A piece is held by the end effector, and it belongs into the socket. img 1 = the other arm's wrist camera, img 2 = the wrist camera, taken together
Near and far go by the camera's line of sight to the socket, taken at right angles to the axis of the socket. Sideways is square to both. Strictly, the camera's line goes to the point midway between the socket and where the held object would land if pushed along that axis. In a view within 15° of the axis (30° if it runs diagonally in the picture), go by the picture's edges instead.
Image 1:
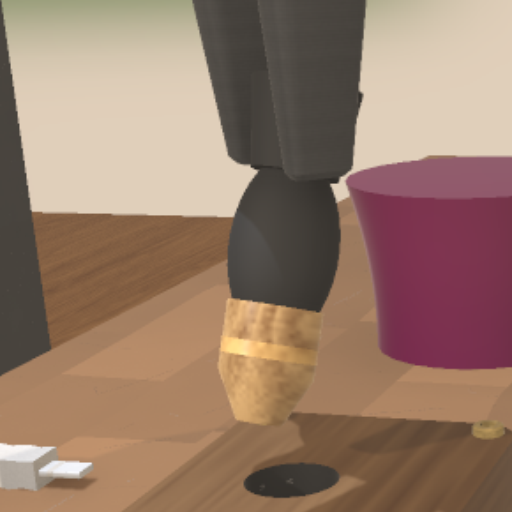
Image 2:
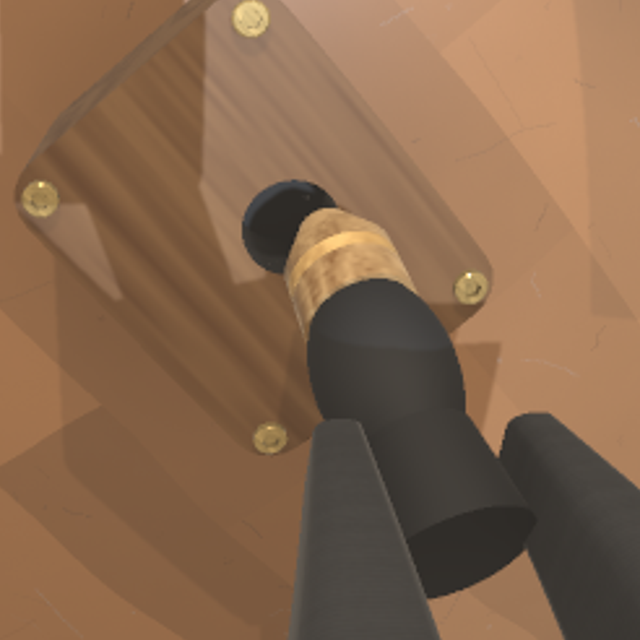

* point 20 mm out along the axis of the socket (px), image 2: (309, 275)
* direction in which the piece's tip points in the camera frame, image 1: [-0.16, 0.99, 0.06]
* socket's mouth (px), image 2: (291, 228)
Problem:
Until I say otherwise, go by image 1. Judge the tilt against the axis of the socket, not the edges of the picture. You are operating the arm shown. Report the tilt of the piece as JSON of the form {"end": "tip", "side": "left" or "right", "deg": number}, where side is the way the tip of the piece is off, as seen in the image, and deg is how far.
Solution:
{"end": "tip", "side": "left", "deg": 13}
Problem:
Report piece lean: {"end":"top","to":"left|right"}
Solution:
{"end":"top","to":"right"}
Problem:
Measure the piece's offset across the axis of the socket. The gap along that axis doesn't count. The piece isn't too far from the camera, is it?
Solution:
Yes, it is.
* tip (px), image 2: (324, 229)
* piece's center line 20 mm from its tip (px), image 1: (275, 308)
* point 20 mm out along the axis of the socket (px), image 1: (282, 370)
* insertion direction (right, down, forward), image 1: [0.02, 0.94, 0.35]
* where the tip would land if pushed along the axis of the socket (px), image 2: (314, 207)
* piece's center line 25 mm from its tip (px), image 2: (372, 343)
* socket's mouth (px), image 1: (291, 479)
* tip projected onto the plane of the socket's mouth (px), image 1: (264, 478)
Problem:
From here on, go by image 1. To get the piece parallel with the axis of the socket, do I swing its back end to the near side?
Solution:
yes
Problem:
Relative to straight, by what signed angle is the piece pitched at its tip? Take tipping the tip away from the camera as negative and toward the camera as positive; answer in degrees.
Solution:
+15°
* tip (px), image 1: (259, 422)
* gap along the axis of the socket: 10 mm
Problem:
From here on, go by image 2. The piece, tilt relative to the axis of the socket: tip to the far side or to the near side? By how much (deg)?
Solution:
near side, 20 deg
